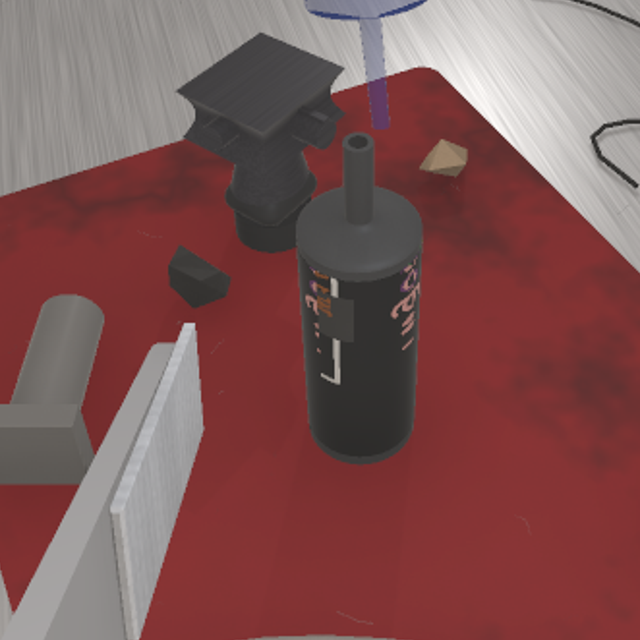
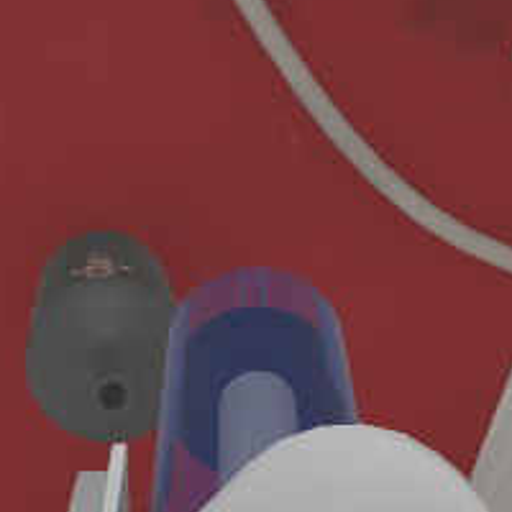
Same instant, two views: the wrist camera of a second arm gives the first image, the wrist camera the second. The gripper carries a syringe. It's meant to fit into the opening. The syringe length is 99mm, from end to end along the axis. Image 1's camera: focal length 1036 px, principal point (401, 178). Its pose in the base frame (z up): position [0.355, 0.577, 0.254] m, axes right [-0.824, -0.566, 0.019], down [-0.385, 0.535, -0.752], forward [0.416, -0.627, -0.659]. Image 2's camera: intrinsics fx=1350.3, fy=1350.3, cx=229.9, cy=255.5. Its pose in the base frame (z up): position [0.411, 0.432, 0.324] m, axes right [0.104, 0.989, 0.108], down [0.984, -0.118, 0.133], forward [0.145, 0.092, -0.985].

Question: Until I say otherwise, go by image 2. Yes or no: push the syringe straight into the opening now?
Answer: No. Swing the syringe's back end 6° right and 13° up in the image, pivoting on its tip. Move the syringe 19.6 mm left and 24.0 mm down in the image. Then guide it straight in.
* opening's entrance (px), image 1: (358, 142)
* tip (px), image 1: (381, 126)
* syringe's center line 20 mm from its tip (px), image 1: (370, 24)
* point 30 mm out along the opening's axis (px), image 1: (356, 30)
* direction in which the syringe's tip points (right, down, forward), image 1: [0.09, 0.88, 0.47]
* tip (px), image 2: (252, 276)
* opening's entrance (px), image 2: (112, 395)
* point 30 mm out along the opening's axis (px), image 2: (117, 444)
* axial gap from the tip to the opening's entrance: 28.8 mm
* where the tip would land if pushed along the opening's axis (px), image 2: (230, 250)
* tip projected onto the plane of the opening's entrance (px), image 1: (380, 236)
